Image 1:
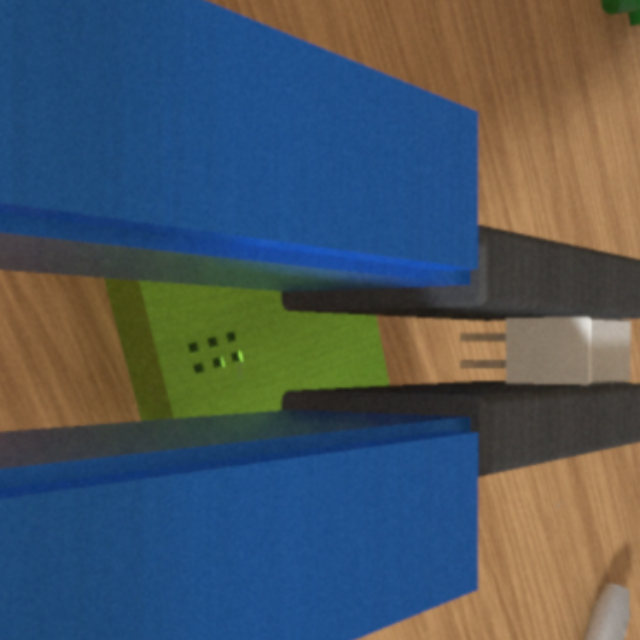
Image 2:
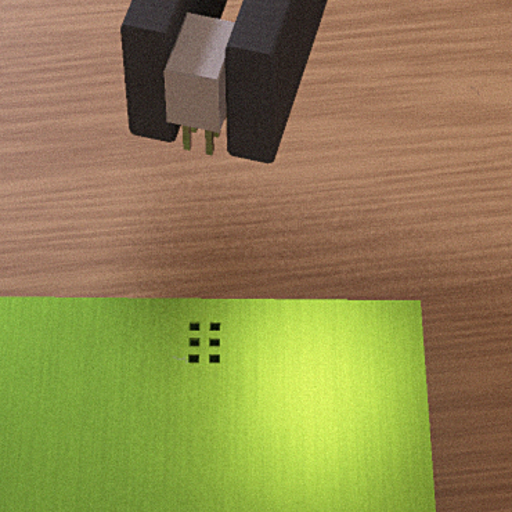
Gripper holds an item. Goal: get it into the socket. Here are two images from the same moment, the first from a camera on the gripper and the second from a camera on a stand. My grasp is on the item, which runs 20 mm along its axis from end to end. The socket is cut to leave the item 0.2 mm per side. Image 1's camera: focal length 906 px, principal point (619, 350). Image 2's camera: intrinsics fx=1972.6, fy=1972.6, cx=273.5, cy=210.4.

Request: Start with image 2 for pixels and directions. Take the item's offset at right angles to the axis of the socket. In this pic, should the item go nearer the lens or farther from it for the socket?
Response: Farther
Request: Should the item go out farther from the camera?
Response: Yes
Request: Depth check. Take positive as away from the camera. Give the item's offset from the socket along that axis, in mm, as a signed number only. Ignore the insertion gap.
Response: -1.8
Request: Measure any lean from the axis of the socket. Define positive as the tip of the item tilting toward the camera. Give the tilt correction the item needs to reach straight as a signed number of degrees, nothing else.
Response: 5.5
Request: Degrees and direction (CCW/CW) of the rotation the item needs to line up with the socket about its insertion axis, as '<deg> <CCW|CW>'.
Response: 15.1 CCW
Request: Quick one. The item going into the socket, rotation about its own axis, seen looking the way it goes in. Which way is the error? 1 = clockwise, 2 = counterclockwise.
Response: 1
